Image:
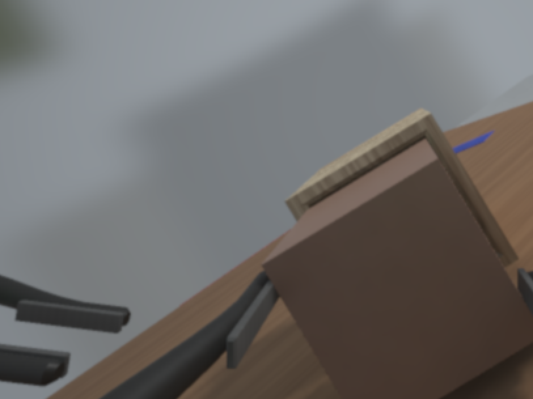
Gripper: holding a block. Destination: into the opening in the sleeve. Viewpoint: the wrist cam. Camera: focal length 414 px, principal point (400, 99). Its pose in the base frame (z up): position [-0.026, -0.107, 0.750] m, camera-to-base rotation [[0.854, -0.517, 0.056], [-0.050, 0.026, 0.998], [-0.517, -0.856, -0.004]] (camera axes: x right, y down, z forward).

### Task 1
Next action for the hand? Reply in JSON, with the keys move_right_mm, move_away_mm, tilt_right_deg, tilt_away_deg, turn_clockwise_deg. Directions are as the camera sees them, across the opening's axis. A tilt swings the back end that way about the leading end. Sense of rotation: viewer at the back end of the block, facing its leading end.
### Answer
{"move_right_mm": 0.0, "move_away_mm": 0.0, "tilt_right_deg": 0, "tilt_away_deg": 0, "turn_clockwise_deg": 0}
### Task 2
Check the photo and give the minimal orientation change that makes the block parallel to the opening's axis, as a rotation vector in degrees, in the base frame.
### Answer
[0, 0, 0]
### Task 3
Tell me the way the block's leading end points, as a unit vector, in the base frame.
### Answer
[0.06, 1.00, 0.00]
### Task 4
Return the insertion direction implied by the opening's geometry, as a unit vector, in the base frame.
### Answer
[0.05, 1.00, 0.00]
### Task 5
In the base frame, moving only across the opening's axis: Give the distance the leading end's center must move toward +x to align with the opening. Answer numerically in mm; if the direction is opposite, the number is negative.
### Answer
0.0
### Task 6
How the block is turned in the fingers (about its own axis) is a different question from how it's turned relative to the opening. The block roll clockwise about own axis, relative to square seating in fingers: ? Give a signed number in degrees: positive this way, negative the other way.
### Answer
-31
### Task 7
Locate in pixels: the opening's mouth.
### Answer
(402, 230)
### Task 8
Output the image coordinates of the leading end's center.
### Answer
(402, 233)
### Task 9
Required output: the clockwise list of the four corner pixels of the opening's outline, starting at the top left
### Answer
(306, 206), (425, 135), (497, 253), (378, 325)
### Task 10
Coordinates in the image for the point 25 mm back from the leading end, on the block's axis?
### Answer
(402, 256)
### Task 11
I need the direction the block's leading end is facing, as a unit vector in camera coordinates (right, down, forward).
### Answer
[0.00, 0.00, 1.00]
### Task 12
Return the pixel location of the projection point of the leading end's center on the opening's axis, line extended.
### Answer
(402, 233)
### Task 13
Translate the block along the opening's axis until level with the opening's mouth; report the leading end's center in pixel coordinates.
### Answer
(402, 230)
